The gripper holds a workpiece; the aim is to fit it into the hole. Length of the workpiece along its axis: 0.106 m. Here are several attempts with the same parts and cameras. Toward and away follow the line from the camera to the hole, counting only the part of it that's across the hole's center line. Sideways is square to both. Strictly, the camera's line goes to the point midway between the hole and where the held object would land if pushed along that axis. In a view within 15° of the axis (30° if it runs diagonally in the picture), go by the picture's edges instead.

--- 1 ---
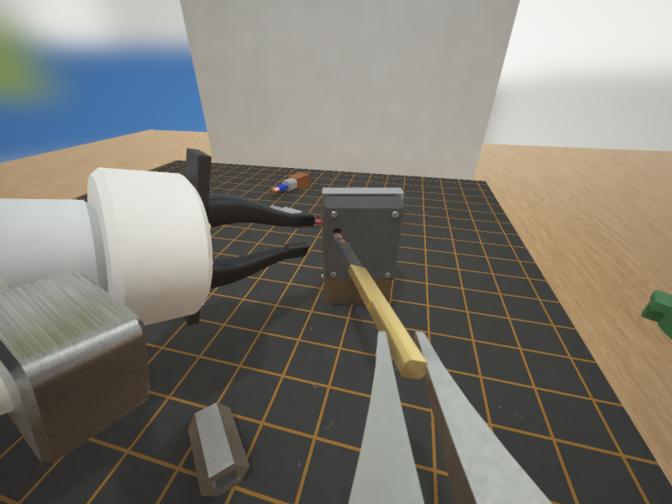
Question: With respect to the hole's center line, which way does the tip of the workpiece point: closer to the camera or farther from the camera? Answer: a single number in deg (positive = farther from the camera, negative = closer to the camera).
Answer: +10
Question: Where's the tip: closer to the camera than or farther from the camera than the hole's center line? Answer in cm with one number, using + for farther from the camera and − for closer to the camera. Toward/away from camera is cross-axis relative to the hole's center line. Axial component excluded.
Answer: -0.33
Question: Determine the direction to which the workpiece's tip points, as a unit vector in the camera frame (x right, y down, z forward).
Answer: [-0.15, -0.37, 0.92]
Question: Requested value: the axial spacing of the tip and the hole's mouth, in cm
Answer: 1.26 cm

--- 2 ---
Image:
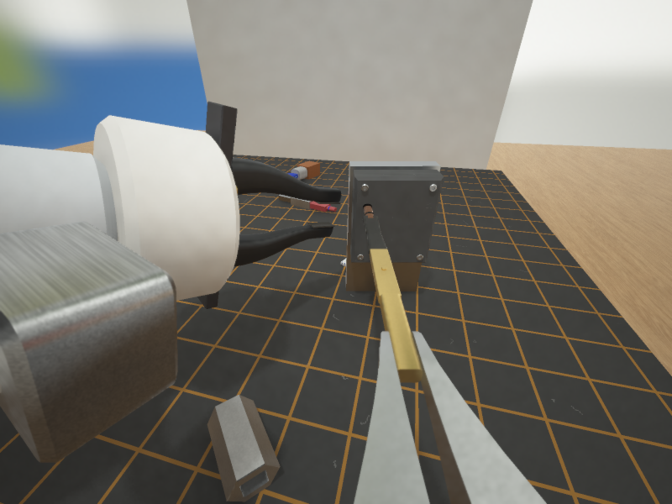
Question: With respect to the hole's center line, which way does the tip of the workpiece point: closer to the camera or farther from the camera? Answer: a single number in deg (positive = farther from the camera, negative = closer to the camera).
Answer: 0
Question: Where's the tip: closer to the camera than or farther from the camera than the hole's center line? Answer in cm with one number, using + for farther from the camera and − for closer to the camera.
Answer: 0.00
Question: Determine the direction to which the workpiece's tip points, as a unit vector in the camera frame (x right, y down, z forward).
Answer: [0.02, -0.53, 0.85]
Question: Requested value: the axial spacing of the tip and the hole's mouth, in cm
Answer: 0.20 cm

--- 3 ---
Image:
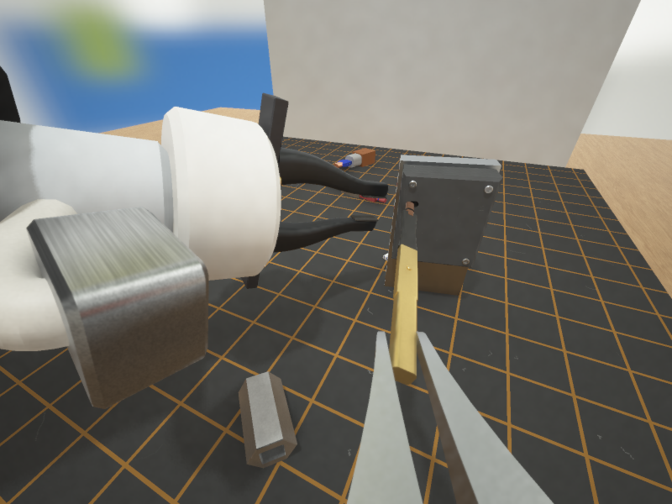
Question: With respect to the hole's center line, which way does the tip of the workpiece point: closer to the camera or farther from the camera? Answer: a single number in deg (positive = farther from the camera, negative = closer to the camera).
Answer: +1
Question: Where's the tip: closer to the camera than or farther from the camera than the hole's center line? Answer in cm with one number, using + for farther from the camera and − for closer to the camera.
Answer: -0.04
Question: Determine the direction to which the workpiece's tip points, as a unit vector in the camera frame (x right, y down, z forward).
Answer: [0.25, -0.54, 0.80]
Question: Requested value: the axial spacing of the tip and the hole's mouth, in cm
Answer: 0.08 cm

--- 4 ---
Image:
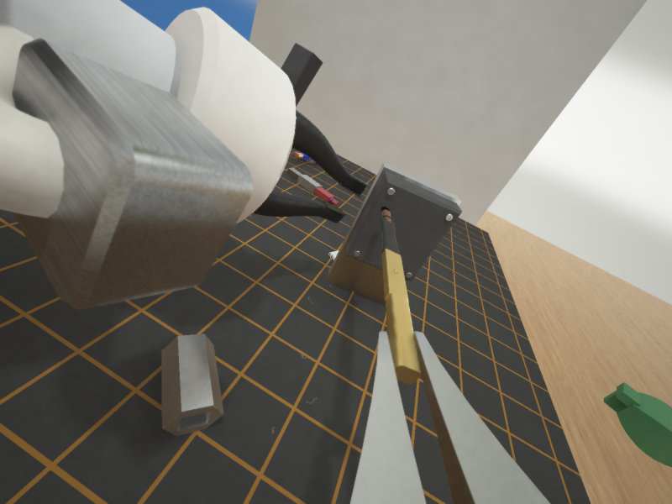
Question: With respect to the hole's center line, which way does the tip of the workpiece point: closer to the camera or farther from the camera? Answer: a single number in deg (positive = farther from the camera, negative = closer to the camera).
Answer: 0
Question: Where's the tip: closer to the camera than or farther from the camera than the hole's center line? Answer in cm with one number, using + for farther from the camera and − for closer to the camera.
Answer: -0.09
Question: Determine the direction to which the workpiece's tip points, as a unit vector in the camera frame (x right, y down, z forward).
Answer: [0.13, -0.51, 0.85]
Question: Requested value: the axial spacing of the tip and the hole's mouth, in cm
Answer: 0.61 cm

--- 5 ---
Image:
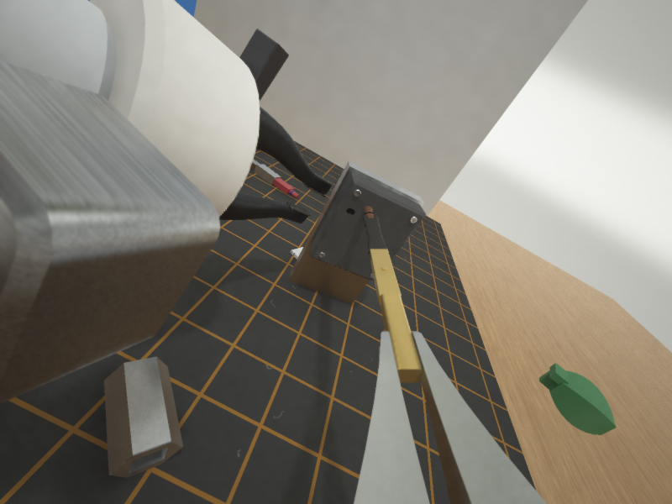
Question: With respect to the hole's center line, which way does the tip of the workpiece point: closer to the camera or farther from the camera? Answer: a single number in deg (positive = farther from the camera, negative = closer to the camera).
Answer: +2
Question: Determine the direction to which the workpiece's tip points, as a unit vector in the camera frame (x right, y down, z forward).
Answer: [0.02, -0.53, 0.85]
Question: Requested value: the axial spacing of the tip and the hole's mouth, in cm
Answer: 0.02 cm

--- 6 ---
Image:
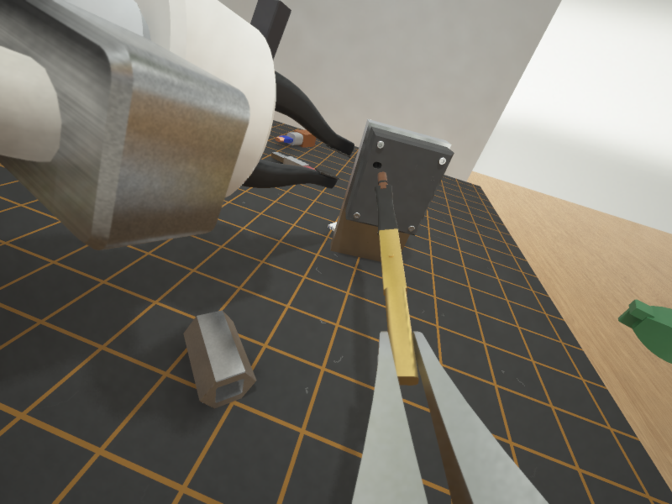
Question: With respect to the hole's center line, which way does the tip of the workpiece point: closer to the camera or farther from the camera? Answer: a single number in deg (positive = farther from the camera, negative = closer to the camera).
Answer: -8
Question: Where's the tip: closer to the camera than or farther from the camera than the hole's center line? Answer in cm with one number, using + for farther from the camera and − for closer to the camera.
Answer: -0.10
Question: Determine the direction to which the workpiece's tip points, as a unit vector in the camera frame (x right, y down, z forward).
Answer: [0.08, -0.70, 0.71]
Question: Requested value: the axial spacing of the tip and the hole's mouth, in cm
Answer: 1.98 cm

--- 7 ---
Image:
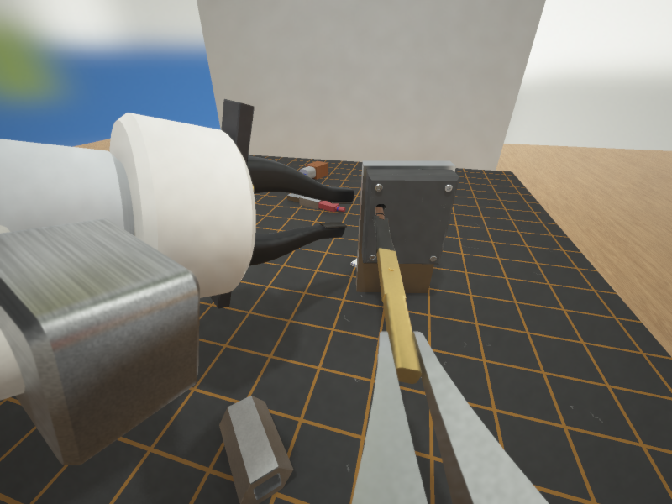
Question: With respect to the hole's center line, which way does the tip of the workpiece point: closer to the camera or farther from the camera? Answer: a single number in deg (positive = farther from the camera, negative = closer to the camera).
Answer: +1
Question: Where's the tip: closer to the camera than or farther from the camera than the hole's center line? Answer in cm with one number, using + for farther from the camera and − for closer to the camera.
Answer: +0.09
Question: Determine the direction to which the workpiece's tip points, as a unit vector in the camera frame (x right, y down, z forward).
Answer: [0.08, -0.52, 0.85]
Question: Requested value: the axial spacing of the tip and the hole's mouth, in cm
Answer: 0.02 cm

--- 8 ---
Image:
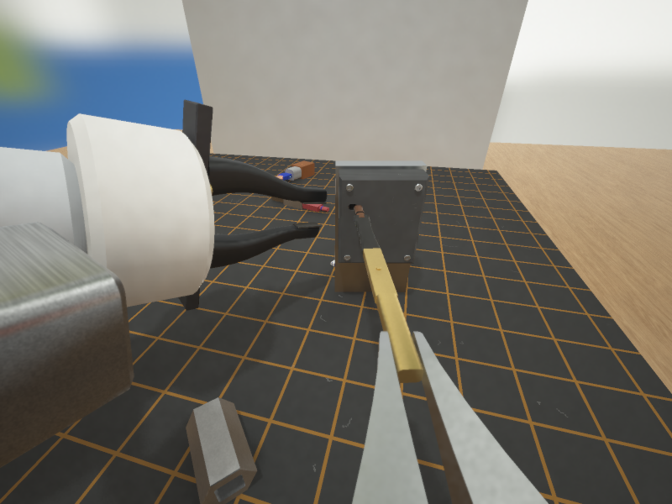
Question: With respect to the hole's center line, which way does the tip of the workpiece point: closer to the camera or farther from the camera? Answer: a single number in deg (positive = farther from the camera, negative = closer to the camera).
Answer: -1
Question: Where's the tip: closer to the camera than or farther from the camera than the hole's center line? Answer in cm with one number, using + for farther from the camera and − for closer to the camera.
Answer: +0.08
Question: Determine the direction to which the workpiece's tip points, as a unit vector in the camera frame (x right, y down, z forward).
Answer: [-0.04, -0.53, 0.85]
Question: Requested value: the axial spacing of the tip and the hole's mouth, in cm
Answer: 0.03 cm
